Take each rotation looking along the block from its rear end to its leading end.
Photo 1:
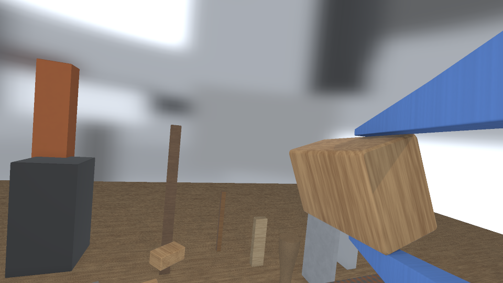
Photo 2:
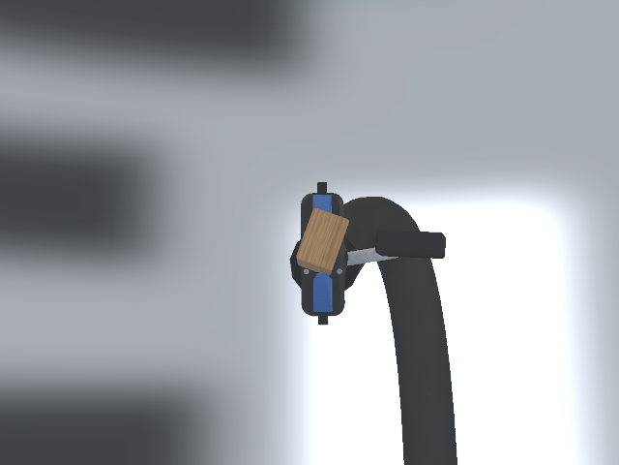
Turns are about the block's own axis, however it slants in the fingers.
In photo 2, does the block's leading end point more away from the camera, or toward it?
Toward
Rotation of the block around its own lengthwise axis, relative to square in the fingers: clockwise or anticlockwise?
Anticlockwise
